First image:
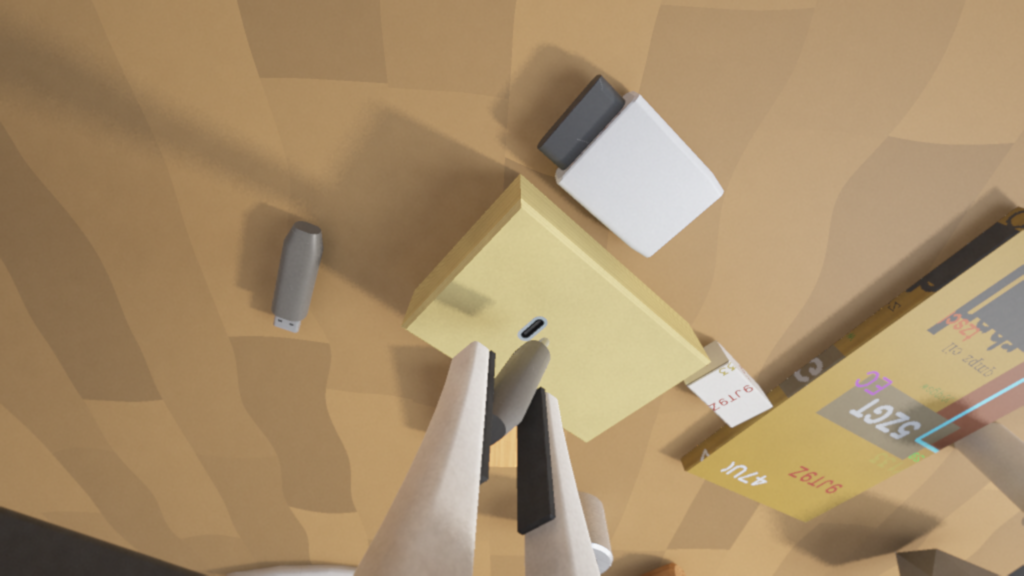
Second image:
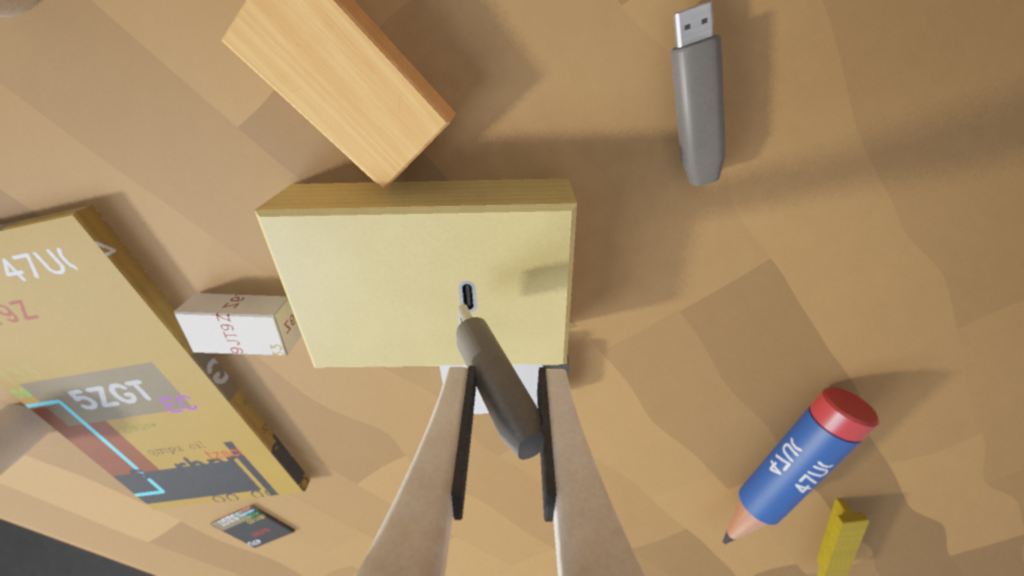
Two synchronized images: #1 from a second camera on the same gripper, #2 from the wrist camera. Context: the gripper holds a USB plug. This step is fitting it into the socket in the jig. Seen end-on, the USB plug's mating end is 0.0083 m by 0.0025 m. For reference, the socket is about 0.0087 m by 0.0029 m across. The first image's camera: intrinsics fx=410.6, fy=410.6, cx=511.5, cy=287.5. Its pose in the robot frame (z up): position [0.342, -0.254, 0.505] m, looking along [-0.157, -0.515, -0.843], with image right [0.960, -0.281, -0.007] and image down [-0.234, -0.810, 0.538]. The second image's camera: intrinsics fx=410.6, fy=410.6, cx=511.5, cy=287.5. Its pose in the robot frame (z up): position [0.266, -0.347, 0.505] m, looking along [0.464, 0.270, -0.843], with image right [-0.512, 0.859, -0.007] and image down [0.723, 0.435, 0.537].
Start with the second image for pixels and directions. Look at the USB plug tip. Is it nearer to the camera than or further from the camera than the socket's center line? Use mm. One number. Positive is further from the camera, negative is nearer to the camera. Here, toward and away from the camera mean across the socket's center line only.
+1
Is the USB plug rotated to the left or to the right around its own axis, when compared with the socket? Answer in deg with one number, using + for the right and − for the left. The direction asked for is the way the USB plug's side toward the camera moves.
+2.7
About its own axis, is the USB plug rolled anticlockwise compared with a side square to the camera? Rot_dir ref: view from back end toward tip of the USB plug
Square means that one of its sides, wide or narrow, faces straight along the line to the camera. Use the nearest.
No
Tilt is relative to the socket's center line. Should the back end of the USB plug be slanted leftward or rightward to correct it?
It should be slanted leftward.
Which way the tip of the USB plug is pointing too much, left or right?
It points too much to the left.
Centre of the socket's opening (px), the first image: (532, 328)
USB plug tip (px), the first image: (537, 347)
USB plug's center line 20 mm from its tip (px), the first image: (517, 379)
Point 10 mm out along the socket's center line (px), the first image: (533, 352)
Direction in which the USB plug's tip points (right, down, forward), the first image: [0.27, -0.23, 0.93]
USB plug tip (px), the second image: (462, 316)
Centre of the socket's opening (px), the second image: (467, 297)
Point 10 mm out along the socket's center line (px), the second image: (464, 319)
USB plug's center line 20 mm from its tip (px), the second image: (490, 369)
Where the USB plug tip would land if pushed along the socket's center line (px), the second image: (465, 299)
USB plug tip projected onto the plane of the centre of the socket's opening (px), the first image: (535, 328)
